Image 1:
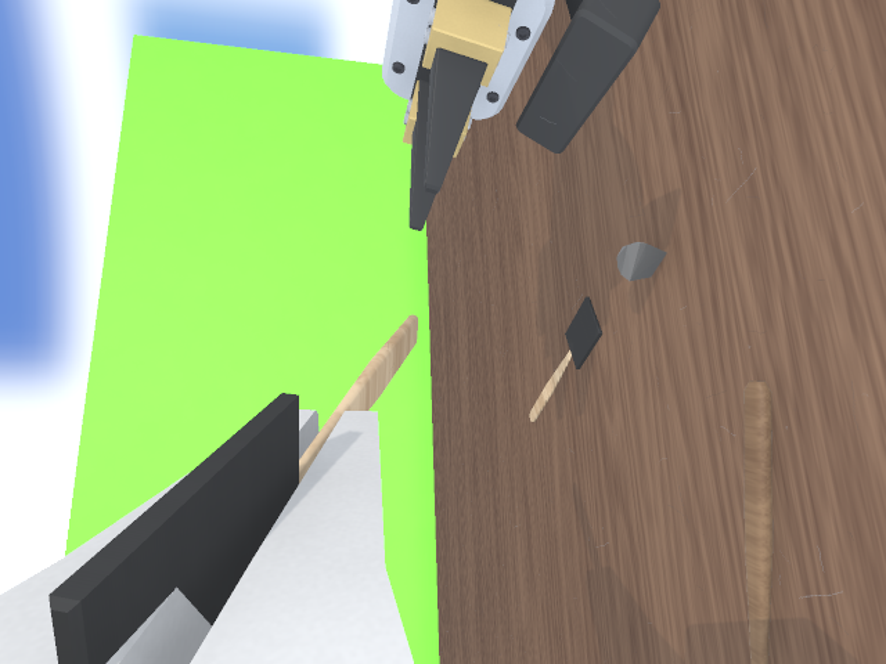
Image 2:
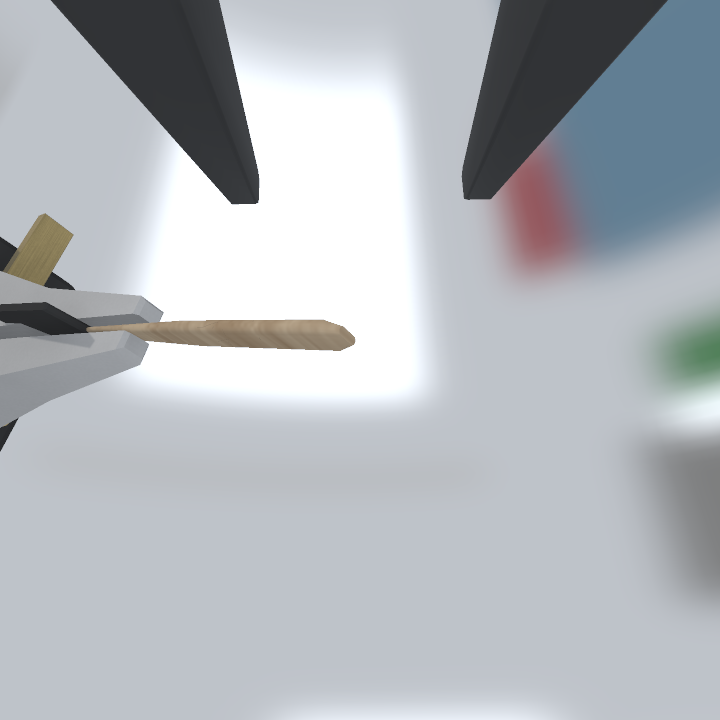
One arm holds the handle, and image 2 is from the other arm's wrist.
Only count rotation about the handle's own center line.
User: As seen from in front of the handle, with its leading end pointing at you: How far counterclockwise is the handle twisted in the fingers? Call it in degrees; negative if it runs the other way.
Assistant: 4
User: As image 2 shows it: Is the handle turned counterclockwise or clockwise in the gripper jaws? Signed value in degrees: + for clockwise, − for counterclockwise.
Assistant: -4
